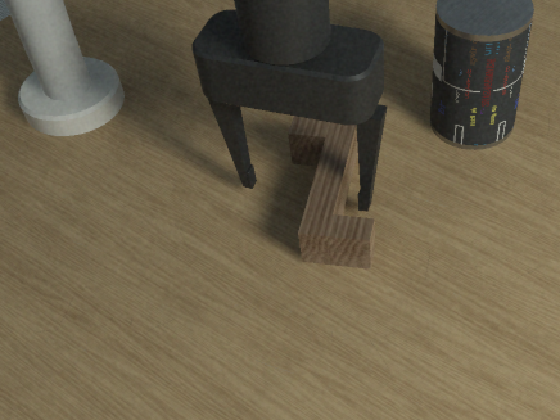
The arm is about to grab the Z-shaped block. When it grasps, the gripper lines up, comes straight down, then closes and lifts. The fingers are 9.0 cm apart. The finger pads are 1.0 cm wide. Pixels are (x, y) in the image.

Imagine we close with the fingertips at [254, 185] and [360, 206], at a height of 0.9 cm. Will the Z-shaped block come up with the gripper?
Yes.
